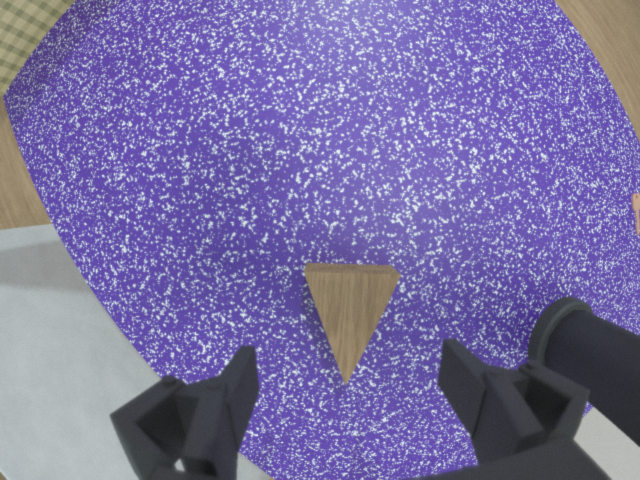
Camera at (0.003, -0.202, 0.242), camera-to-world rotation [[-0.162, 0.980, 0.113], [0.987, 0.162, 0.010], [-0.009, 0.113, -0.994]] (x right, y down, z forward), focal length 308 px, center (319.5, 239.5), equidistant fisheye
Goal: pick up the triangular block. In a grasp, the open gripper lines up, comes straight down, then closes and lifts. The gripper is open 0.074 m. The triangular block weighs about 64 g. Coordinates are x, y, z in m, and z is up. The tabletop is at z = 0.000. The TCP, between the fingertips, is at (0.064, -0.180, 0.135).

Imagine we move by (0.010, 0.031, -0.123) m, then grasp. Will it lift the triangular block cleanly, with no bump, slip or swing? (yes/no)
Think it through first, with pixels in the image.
Open fingertips: (326, 307) and (418, 303)
Their height above the table: 0.012 m
Way in: a finger hits the triangular block at (325, 330).
Answer: no

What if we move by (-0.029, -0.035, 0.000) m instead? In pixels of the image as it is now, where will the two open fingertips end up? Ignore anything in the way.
(179, 284) and (374, 284)

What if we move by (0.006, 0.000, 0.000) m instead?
(256, 382) and (435, 375)

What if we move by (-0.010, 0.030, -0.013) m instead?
(336, 347) and (492, 334)

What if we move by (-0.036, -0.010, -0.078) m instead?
(273, 248) and (394, 246)
